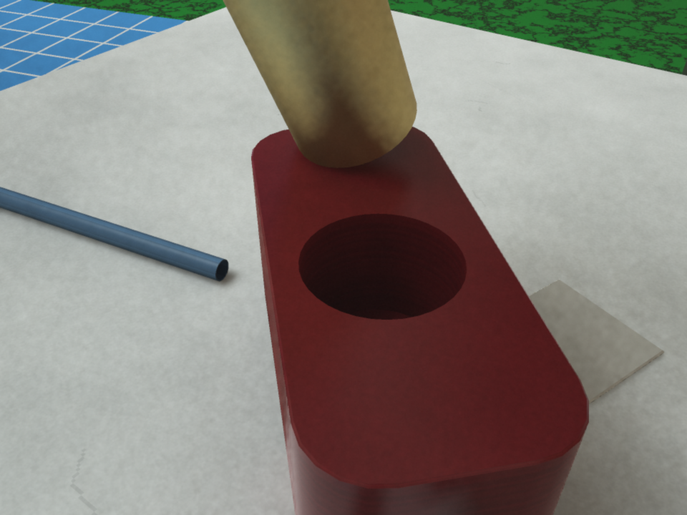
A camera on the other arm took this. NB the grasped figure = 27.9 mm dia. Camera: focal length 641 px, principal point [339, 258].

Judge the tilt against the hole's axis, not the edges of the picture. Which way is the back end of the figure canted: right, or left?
It's canted left.
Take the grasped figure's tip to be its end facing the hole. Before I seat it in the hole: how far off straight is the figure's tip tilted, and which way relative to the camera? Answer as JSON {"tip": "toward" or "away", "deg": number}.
{"tip": "away", "deg": 17}
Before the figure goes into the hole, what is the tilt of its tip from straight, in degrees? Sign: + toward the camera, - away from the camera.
-17°
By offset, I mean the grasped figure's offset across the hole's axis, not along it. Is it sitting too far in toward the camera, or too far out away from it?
Too far out away from it
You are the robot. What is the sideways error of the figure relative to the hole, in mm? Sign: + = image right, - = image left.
-6.0 mm
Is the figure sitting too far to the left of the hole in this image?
Yes
